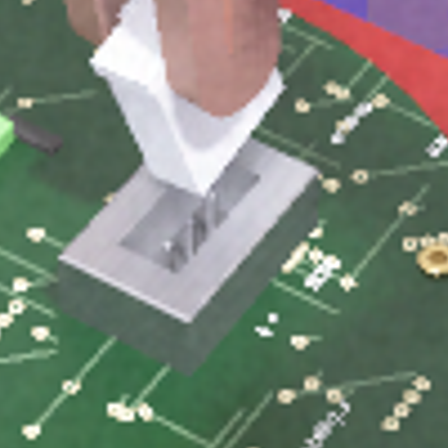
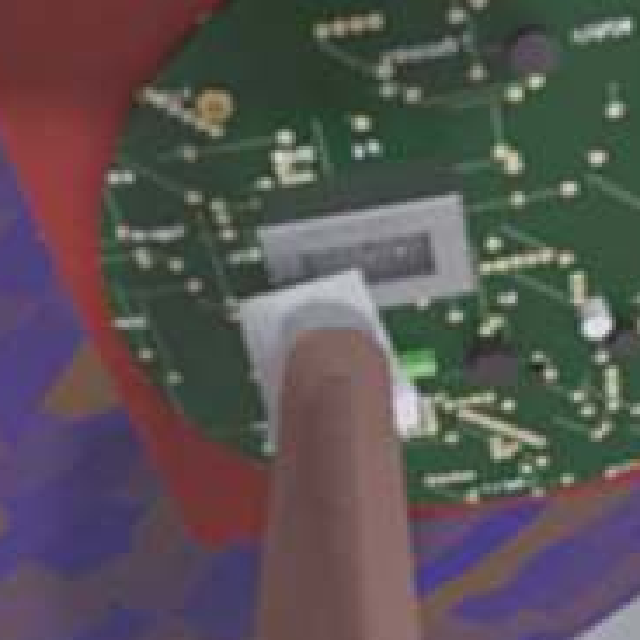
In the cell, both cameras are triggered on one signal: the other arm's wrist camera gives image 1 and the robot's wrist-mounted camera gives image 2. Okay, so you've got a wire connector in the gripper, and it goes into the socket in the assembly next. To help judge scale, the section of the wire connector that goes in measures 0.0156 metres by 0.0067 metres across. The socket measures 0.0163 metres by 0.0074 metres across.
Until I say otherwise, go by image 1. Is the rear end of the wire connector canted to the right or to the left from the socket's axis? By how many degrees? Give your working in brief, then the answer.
Leading end at [219, 132]
10 mm back along its center line: [194, 75]
If it were straight, that would be at [218, 65]
The difference has a component of 23.9 px to the left
At about 9.67 px/mm, that's 23.9 / 9.67 = 2.5 mm
Its rear end leans asin(2.5 / 10) = 14° that way, so its leading end points to the right
Answer: left, 14°
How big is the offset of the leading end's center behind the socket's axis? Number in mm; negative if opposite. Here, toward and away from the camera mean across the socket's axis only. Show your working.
Image 1: leading end at [219, 132], socket at [190, 210]
Image 2: leading end at [301, 301], socket at [369, 264]
Let g be the gap along the axis, d the offset away from image 1's camera, and s the offset to the right in image 1
s ≈ 3.2 mm
In image 1 it looks 8.2 mm out along the axis: 0.67 g + 0.74 d - 0.01 s = 8.2
In image 2 it looks -8.9 mm across the axis (right is positive): -0.75 d - 0.66 s = -8.9
Solving: g = 2.3 mm, d = 9.1 mm
Answer: 9.1
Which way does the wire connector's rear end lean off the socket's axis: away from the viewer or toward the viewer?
toward
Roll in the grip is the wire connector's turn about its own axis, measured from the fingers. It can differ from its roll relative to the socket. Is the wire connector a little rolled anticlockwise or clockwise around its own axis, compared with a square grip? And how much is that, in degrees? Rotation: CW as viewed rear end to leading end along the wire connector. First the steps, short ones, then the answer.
Across its leading end, its midline runs from [177, 187] to [259, 79]
Square in the fingers, that would run from [170, 183] to [267, 82]
So it's rolled about 8° anticlockwise
Answer: anticlockwise, 8°
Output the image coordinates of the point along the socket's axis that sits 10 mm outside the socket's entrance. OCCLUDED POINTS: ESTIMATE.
[188, 144]
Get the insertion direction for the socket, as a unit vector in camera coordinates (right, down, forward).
[-0.02, 0.59, 0.80]
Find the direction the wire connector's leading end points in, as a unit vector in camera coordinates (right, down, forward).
[0.22, 0.49, 0.84]
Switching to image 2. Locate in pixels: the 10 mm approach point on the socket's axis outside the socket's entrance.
[373, 319]
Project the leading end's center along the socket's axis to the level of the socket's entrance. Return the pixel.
[301, 289]
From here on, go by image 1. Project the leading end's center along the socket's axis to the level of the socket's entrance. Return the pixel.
[219, 147]
